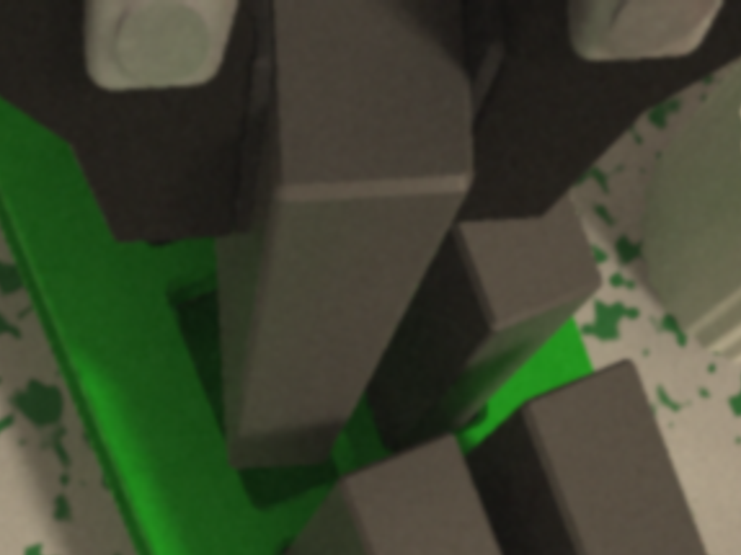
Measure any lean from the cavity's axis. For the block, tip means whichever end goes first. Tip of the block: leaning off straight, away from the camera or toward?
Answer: Away
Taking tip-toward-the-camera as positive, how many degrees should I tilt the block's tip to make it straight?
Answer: 2 degrees
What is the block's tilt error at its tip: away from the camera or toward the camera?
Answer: The tip is off by 2° away from the camera.
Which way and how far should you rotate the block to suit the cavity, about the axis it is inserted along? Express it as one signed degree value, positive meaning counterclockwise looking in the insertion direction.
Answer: +20°
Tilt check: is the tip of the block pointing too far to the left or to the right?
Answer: right
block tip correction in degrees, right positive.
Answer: -3
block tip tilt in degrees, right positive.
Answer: 3
